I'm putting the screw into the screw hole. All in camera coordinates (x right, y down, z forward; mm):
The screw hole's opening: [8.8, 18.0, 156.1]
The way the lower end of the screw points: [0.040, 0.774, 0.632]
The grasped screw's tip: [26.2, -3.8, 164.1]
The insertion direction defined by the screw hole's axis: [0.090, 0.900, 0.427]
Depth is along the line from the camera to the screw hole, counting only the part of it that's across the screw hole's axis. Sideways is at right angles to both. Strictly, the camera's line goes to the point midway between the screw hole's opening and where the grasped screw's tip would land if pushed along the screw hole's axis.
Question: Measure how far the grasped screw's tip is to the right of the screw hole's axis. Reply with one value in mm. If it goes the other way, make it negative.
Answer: 17
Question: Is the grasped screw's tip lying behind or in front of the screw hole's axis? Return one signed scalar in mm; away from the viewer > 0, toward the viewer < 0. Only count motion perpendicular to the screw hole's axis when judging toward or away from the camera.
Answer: 18
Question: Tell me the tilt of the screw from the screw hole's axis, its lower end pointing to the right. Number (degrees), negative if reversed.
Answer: -4
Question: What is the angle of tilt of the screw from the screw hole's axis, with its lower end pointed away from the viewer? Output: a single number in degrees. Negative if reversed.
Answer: 14
